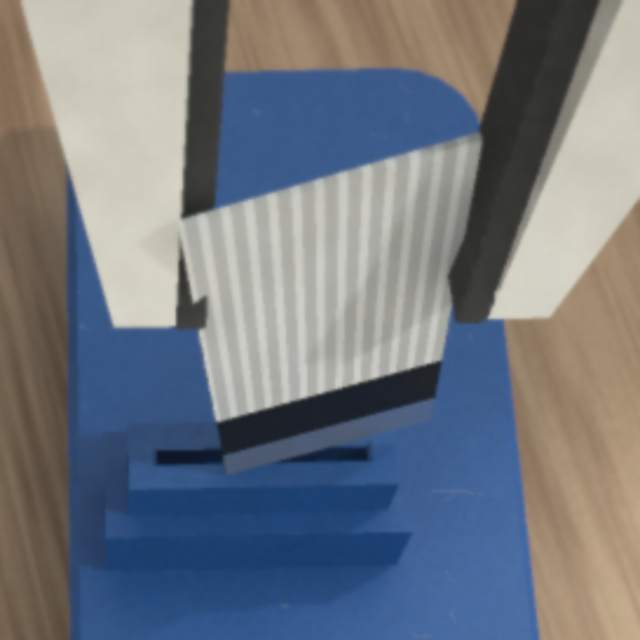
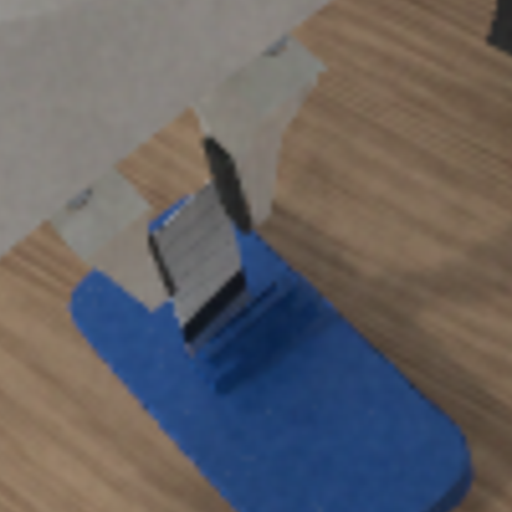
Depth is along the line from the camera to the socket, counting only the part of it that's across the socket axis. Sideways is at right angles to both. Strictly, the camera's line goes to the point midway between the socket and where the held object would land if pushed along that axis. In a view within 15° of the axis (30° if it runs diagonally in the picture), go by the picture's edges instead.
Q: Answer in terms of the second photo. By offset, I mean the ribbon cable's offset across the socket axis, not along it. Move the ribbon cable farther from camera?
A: Yes

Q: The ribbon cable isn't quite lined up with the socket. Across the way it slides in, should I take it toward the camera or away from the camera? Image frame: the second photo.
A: away

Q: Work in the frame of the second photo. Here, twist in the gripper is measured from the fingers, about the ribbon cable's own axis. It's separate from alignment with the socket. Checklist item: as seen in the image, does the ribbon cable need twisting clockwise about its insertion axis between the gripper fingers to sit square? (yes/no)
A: Yes

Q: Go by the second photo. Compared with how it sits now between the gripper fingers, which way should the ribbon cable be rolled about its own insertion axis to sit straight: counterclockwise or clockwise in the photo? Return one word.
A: clockwise

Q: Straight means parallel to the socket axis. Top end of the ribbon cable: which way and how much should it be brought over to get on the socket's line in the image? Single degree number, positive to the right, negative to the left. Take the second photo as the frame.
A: -7°

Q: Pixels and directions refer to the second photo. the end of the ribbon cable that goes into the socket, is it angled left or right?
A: left

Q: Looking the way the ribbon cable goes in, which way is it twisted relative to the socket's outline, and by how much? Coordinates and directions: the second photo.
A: Counterclockwise, 11°

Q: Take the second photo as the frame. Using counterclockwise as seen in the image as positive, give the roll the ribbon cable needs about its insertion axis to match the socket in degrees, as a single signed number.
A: -11

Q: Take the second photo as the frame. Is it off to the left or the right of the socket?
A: left

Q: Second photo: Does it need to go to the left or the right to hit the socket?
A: right

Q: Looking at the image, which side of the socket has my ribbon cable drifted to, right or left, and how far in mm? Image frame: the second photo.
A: Left, 5 mm

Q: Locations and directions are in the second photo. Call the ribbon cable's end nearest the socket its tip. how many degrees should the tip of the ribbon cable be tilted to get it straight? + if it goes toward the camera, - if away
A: -6°
